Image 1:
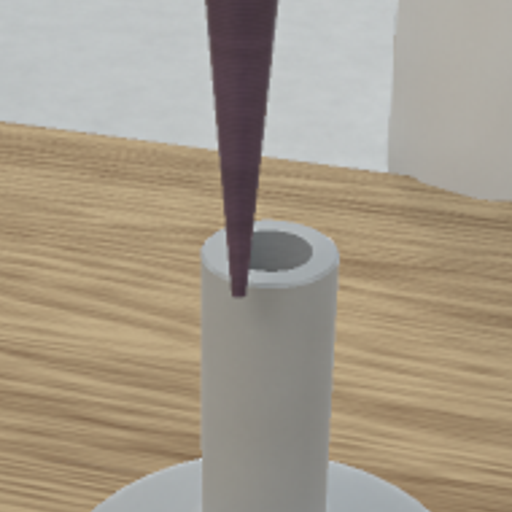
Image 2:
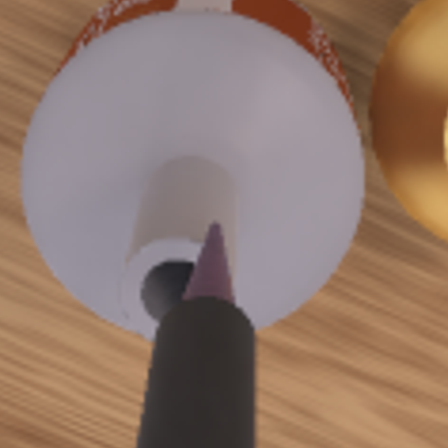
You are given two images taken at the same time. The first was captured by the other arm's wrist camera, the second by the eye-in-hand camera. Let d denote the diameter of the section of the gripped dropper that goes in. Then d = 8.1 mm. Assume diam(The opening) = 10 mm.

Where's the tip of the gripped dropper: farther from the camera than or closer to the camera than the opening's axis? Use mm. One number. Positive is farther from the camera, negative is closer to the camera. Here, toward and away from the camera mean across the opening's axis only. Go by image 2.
-10.1
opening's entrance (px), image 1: (270, 250)
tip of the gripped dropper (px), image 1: (238, 294)
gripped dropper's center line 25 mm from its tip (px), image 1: (241, 78)
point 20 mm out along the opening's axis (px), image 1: (274, 89)
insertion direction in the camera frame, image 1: [-0.05, 0.88, 0.47]
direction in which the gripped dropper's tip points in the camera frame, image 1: [-0.05, 0.88, 0.48]
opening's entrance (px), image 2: (177, 293)
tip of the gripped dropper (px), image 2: (215, 227)
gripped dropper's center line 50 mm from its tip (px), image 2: (202, 380)
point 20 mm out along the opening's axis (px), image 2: (168, 352)
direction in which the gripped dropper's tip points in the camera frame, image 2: [-0.05, -0.19, 0.98]
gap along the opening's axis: 0.2 mm
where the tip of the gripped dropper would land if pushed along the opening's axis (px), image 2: (215, 227)
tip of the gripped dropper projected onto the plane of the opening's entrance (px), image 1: (238, 295)
